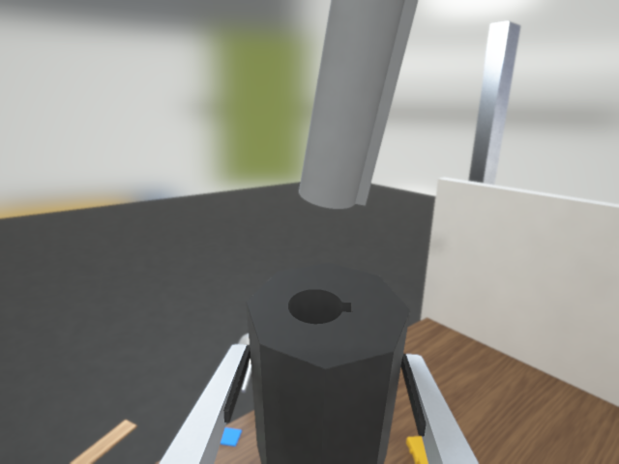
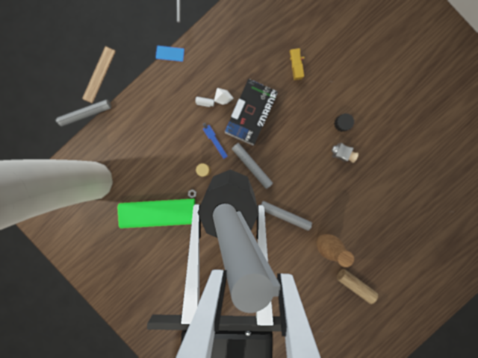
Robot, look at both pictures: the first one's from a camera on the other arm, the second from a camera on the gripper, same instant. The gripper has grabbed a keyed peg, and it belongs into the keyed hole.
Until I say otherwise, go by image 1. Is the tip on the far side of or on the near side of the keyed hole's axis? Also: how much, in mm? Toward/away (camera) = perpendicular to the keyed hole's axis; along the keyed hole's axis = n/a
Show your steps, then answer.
Image 1: tip at (327, 196), keyed hole at (315, 305)
Image 2: tip at (224, 215), keyed hole at (223, 213)
Let g be the gap along the axis, d the offset away from image 1's camera, and s the offset to the right in image 1
s ≈ 2.3 mm
In image 1 it looks 29.5 mm out along the axis: 0.79 g + 0.62 d - 0.01 s = 29.5
In image 2 it looks 1.1 mm out along the axis: 0.3 g - 0.94 d - 0.16 s = 1.1
Solving: g = 30.9 mm, d = 8.3 mm
Answer: far side, 8.3 mm

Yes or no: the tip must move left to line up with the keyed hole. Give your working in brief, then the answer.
Tip at (327, 196), keyed hole at (315, 305)
Gap along the axis ≈ 31.0 mm
Pushed straight in, it lands at (323, 288)
Its miss has a component of 7.8 px right
Scale that way ≈ 3.33 px/mm
Offset = 7.8 / 3.33 = 2.3 mm
Answer: yes

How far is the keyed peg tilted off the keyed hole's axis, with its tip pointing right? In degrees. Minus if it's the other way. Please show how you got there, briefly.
Tip at (327, 196)
30 mm back along its center line: (350, 81)
If it were straight, that would be at (331, 79)
The difference has a component of 19.4 px right
At about 4.21 px/mm, that's 19.4 / 4.21 = 4.6 mm
Its rear end leans asin(4.6 / 30) = 9° that way, so its tip points left
Answer: -9
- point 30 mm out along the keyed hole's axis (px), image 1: (317, 211)
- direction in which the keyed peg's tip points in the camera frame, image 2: [-0.15, -0.18, 0.97]
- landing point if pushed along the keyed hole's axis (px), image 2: (226, 202)

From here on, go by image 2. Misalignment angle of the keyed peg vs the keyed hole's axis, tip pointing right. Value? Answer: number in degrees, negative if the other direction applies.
-9

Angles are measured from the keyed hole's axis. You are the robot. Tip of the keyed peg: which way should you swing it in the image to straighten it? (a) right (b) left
a
